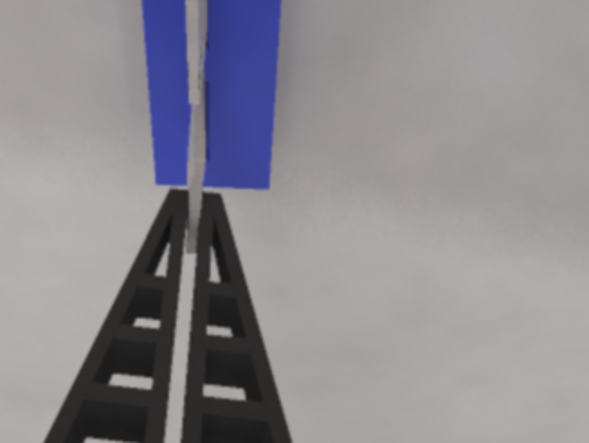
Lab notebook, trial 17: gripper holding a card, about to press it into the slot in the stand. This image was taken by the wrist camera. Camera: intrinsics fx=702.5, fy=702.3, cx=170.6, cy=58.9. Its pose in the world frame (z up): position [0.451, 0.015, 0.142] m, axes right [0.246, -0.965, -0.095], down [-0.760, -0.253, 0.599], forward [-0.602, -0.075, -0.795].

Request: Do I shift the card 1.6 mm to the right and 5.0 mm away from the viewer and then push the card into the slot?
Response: No. Swing the card's rear end 3.0° to the left and 7.0° away from the viewer, pivoting on its leading end. Roll it 4.8° anticlockwise, as seen from its rear end. Then make that move, and guide it straight in.
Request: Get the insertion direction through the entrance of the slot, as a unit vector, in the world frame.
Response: [0.00, 0.00, -1.00]
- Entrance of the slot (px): (201, 122)
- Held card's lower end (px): (195, 114)
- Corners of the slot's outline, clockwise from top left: (194, 82), (207, 82), (208, 160), (196, 159)
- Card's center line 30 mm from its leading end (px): (195, 202)
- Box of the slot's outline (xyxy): [194, 82, 208, 160]
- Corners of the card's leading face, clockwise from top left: (194, 69), (204, 70), (196, 155), (187, 155)
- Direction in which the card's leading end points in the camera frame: [0.04, -0.50, 0.86]
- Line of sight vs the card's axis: 34.6°
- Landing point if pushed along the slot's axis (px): (196, 106)
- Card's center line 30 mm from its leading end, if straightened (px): (185, 215)
